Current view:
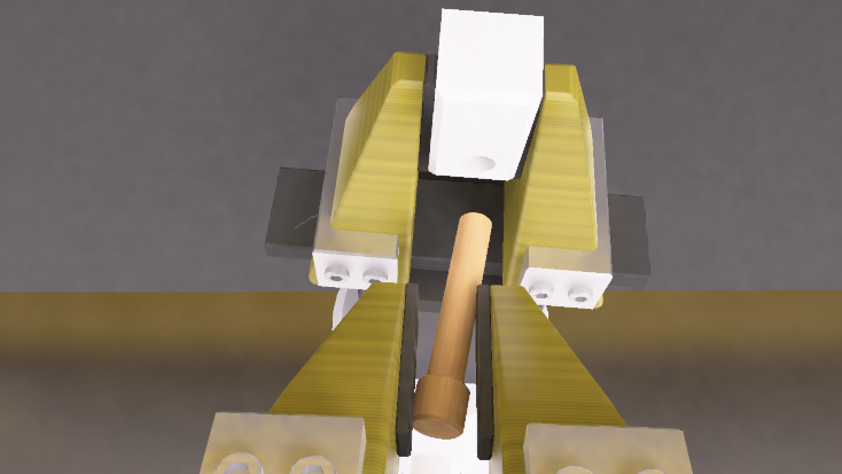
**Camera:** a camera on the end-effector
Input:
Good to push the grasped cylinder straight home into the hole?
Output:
Not yet. Tilt the grasped cylinder's back end 6 degrees right and 14 degrees to the far side, pivoting on its tip. Shift the grasped cylinder 1 mm to the near side. Then push it straight in.
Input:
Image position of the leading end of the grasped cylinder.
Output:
[476, 221]
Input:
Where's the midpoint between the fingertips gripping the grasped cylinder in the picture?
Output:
[447, 296]
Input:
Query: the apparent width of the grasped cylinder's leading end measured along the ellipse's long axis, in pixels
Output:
32 px
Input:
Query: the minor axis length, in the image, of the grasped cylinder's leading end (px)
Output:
19 px
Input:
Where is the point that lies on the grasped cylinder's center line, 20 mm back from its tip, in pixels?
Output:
[457, 319]
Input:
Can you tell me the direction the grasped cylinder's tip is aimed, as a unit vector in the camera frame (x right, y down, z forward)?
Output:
[0.21, -0.79, 0.58]
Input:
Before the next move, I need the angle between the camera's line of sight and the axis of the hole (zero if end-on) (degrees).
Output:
64 degrees
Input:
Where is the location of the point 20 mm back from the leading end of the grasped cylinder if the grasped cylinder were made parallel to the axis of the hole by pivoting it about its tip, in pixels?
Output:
[470, 332]
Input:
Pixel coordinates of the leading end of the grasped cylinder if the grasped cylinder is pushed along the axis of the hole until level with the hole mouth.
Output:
[478, 166]
